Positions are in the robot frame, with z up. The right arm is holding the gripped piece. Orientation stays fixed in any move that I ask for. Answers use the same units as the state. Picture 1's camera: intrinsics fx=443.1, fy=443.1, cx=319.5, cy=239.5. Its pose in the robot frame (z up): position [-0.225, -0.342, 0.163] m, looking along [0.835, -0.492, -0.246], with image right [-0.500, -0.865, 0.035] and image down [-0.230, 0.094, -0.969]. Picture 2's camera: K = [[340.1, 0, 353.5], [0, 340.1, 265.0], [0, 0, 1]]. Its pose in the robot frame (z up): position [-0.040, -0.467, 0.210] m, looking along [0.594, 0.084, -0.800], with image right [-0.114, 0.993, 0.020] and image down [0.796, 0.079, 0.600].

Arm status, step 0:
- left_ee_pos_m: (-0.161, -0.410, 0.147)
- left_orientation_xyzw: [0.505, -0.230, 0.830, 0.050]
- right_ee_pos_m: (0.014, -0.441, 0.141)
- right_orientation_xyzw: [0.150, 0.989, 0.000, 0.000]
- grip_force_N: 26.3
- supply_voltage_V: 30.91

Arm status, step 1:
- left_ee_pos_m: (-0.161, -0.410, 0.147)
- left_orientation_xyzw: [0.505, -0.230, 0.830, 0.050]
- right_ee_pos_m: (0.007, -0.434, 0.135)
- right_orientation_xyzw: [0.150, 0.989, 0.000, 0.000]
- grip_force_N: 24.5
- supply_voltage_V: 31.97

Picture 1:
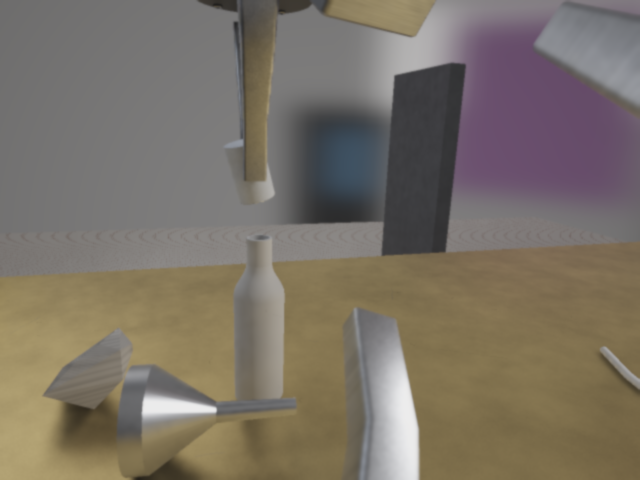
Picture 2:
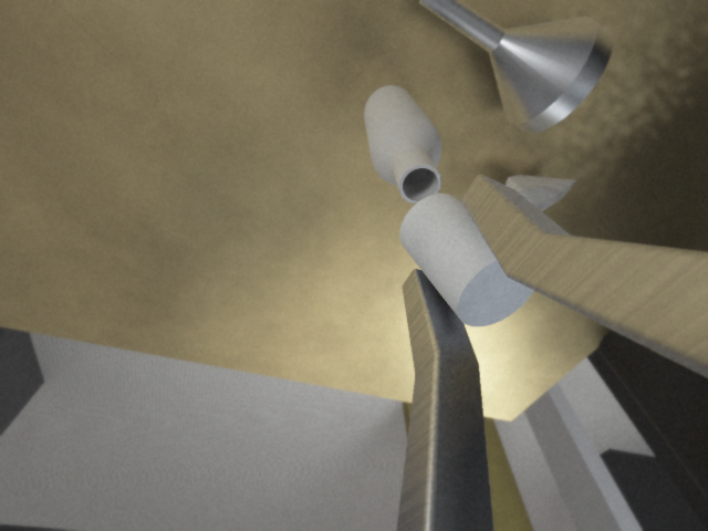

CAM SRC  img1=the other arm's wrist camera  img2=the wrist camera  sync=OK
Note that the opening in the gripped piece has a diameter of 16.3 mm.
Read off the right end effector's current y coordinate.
-0.434
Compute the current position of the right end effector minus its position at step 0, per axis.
(-0.007, 0.007, -0.006)
